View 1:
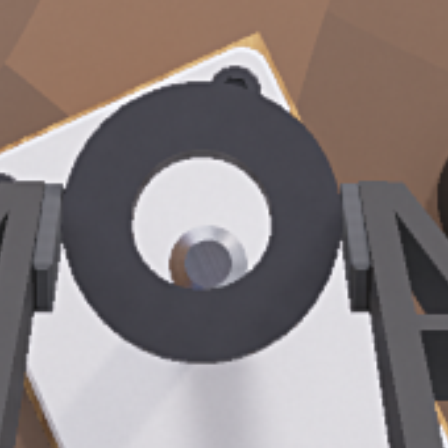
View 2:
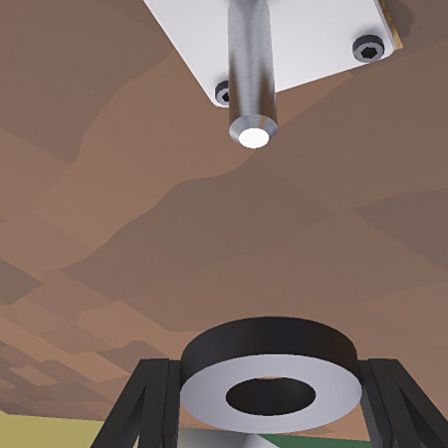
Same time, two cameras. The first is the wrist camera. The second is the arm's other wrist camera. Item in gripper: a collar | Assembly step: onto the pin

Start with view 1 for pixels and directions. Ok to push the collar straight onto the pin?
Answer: Yes. It's lined up and straight, so guide it straight on.
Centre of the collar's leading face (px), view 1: (201, 225)
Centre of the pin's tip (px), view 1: (208, 263)
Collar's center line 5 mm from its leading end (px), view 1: (201, 219)
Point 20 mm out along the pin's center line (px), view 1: (208, 245)
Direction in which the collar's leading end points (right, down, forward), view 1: [0.01, 0.25, 0.97]
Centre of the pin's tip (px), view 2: (253, 138)
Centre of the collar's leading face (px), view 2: (268, 359)
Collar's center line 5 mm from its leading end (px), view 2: (270, 393)
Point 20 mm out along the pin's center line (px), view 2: (258, 232)
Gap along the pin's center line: 41.8 mm
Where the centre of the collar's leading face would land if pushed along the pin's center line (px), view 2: (257, 136)
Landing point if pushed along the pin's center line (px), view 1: (201, 266)
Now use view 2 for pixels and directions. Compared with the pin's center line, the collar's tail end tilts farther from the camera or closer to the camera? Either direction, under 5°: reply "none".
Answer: none
